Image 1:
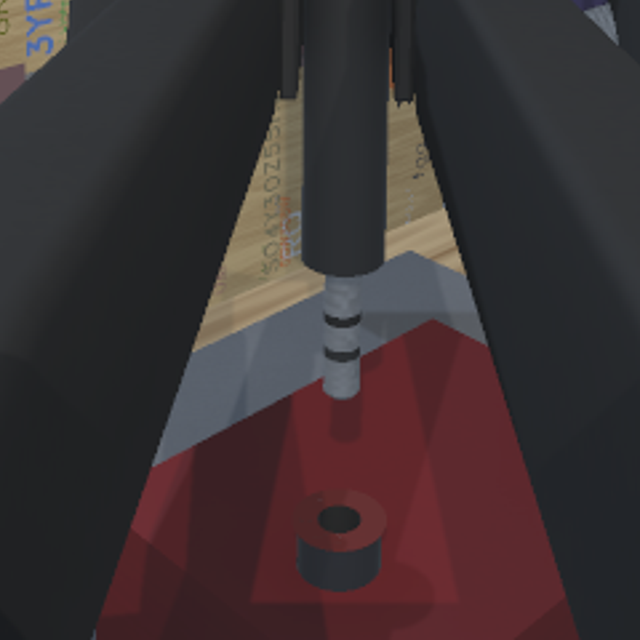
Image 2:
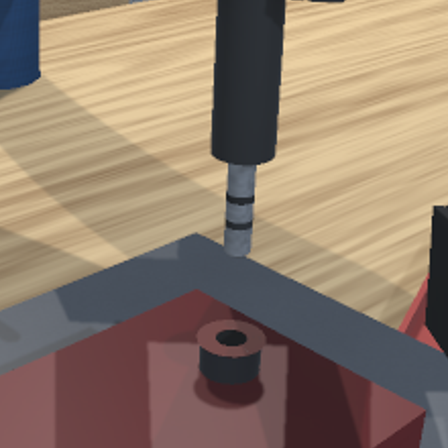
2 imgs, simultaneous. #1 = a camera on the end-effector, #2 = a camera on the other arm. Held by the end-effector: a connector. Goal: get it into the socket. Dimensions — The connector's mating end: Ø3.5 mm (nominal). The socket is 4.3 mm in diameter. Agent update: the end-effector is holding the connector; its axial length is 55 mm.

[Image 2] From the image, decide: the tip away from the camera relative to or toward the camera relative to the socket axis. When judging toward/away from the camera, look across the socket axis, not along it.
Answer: toward
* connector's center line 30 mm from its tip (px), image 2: [250, 26]
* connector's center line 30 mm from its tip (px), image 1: [345, 96]
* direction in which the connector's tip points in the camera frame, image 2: [-0.03, 0.91, 0.41]
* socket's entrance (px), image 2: [231, 338]
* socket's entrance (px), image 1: [339, 519]
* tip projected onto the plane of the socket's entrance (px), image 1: [339, 515]
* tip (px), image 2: [236, 253]
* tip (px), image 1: [341, 392]
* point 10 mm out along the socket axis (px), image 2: [235, 273]
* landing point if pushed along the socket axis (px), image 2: [231, 340]
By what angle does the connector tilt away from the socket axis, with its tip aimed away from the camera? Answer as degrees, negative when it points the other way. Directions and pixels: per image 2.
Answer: 1
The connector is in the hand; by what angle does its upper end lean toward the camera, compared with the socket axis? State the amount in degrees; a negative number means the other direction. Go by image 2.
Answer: 1
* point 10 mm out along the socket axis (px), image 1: [340, 426]
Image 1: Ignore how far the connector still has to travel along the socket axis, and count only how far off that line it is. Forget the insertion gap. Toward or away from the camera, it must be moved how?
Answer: Toward the camera
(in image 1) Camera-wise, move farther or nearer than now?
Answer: Nearer
